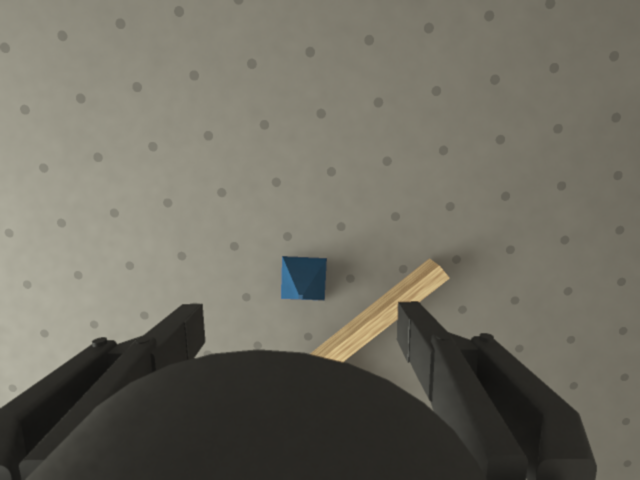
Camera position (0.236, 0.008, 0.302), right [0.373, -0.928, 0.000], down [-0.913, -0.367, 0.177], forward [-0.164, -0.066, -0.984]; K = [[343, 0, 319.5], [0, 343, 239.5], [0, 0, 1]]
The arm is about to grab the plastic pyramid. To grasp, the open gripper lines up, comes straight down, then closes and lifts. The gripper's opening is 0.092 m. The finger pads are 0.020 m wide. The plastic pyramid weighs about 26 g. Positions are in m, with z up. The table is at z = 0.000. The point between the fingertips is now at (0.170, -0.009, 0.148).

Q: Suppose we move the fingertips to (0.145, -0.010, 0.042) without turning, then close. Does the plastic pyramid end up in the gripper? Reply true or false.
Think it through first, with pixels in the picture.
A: Open fingertips: (240, 295) and (356, 294)
Their height above the table: 0.042 m
Way in: clear.
The fingers overlap it by 0.007 m from their tips.
Width at the pads: 0.008 m
Once gripped, the pads press on it about 20° from head-on.
Weight: about 26 g
Center of mass: (302, 283), 0.000 m horizontally from the middle of where it's gripped
The pads can hold that.
Answer: true

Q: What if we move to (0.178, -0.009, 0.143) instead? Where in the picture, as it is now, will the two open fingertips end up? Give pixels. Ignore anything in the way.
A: (212, 305) and (401, 303)

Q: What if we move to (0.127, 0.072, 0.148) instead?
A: (17, 342) and (208, 340)
